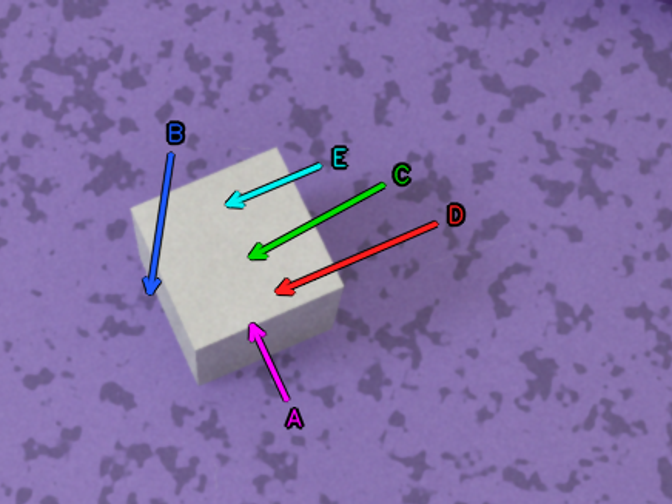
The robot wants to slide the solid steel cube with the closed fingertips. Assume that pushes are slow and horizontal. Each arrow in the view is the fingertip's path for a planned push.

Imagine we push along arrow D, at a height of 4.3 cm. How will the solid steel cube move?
It slides, and turns clockwise by about 30° (seen from above).

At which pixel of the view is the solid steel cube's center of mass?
(236, 271)

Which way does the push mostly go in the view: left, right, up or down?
left
